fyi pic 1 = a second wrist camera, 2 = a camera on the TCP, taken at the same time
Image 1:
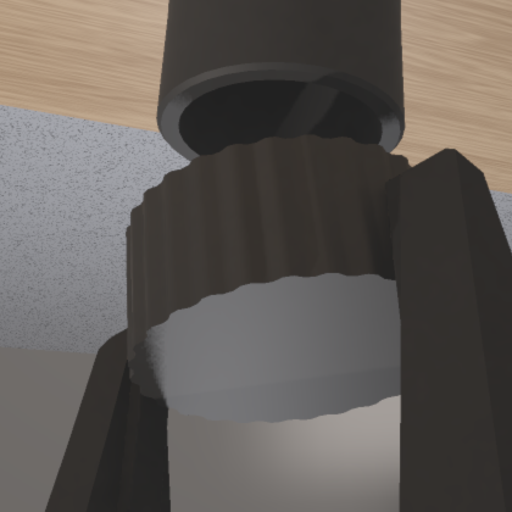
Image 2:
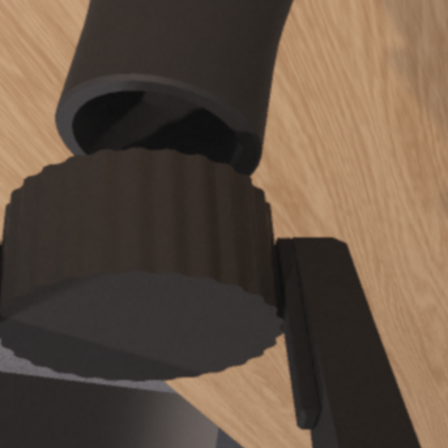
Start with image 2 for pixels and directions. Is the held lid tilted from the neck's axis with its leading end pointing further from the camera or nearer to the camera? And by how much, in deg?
2 degrees further
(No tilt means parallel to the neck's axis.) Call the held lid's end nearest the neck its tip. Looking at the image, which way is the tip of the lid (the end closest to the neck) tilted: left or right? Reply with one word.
left
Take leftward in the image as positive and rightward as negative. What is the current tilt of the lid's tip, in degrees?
12°
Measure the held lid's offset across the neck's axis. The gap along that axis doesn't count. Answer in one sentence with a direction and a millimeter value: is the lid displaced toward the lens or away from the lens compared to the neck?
It is displaced 1.0 mm away from the lens.
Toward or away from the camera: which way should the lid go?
Toward the camera
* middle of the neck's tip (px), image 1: [280, 132]
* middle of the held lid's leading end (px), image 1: [282, 227]
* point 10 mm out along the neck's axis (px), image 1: [277, 213]
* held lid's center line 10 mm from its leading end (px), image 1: [293, 312]
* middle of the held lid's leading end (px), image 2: [138, 220]
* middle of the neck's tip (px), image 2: [155, 143]
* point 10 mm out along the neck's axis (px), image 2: [140, 208]
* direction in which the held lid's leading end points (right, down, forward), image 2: [0.00, -0.79, 0.61]
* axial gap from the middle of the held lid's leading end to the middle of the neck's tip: 11.3 mm
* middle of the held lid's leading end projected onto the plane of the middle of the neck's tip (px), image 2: [155, 147]
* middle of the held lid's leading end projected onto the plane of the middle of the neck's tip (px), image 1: [285, 135]
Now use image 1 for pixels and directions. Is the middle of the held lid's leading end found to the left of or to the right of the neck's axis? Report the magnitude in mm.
0.6 mm right
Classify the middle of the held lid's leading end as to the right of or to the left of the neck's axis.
right
